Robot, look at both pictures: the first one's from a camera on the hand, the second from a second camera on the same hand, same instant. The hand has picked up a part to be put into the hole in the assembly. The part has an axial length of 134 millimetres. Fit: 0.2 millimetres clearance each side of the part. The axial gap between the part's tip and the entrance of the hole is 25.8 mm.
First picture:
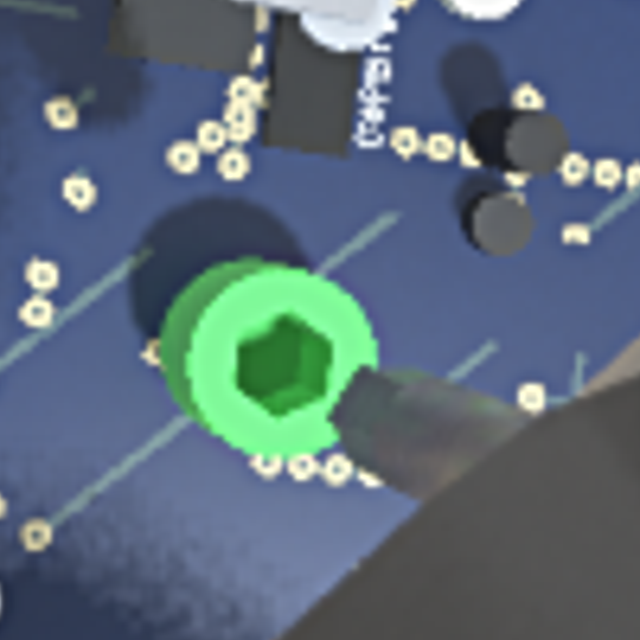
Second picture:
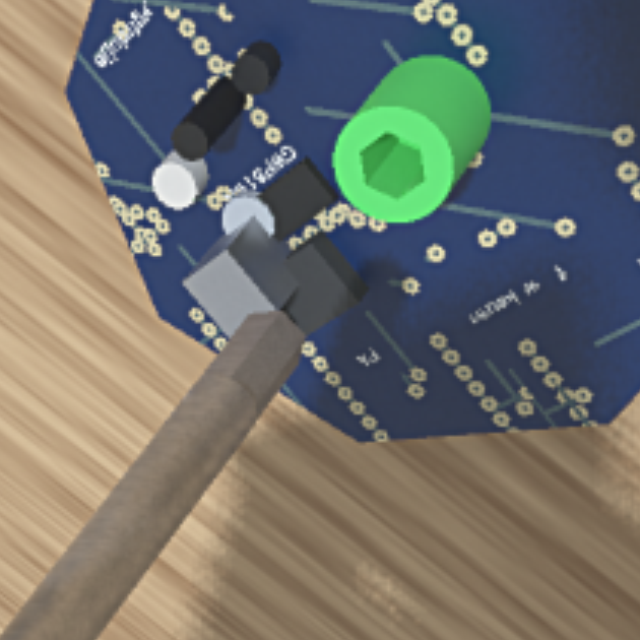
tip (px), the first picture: (381, 416)
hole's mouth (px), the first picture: (283, 364)
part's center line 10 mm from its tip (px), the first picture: (433, 440)
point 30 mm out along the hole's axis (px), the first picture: (419, 423)
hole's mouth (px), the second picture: (392, 166)
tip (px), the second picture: (275, 336)
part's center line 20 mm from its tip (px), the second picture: (166, 481)
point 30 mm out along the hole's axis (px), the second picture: (245, 359)
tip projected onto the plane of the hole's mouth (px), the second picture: (400, 171)
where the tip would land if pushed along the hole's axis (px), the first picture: (269, 367)
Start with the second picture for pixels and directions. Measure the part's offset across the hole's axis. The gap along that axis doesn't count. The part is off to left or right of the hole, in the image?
Right
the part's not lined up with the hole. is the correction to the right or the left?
to the left
